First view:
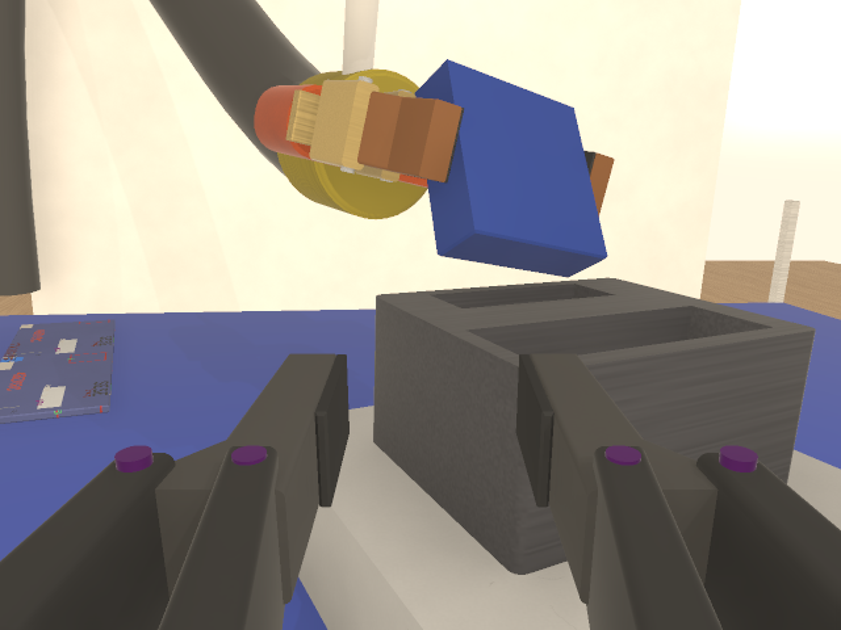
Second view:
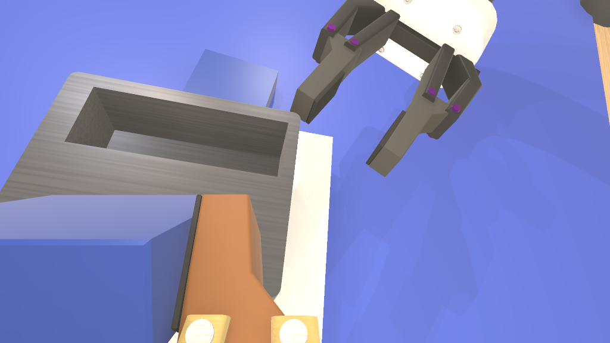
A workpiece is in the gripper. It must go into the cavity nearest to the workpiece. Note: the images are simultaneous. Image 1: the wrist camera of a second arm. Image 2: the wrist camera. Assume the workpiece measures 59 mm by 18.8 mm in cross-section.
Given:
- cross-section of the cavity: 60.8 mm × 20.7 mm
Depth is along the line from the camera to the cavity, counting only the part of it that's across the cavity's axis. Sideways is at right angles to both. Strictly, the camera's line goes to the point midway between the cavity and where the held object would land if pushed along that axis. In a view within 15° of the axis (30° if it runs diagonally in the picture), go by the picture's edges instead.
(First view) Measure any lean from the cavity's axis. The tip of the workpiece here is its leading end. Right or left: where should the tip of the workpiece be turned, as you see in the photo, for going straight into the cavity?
left

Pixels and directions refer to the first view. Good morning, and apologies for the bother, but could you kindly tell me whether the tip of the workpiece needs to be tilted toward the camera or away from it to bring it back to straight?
Away

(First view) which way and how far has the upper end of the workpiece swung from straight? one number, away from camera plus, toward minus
+31°

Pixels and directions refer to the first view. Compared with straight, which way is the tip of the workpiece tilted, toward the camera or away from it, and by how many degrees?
Toward the camera, 31°
